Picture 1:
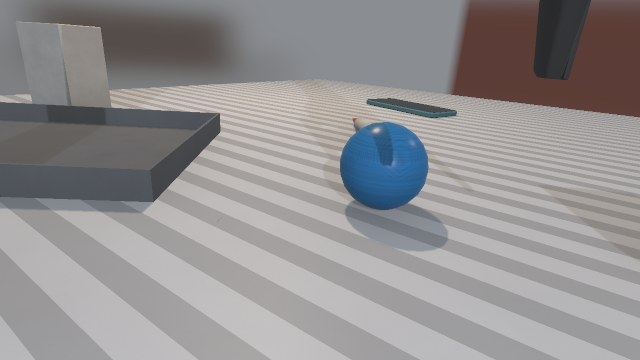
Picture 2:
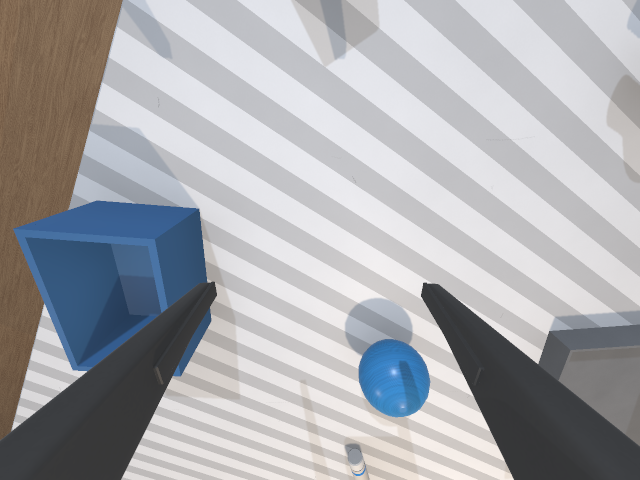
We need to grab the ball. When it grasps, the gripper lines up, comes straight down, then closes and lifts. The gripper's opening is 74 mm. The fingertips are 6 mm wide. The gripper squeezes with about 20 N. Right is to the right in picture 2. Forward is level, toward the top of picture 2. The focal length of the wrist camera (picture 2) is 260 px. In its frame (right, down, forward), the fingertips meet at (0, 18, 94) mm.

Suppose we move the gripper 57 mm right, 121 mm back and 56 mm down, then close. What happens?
It's held firmly, and lifts cleanly.
